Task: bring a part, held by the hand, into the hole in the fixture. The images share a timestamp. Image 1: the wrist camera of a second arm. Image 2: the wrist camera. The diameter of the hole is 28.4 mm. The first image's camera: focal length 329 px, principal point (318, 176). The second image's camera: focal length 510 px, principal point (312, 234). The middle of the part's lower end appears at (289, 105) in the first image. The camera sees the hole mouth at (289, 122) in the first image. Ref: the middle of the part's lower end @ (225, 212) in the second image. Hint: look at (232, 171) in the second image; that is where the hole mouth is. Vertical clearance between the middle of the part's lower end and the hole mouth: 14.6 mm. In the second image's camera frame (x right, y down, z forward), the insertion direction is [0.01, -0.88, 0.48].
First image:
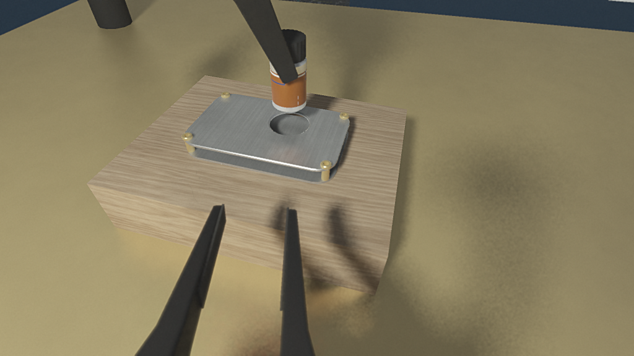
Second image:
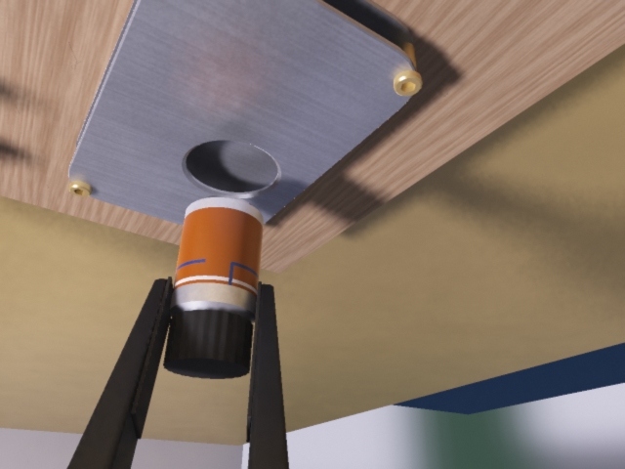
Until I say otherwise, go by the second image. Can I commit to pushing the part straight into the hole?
Yes. It's lined up and straight, so slide it straight in.
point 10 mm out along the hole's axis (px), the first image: (289, 110)
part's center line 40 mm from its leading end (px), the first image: (287, 46)
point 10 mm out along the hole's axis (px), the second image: (229, 198)
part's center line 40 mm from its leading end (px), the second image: (209, 344)
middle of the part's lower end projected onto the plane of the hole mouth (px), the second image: (230, 172)
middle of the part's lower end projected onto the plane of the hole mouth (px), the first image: (290, 122)
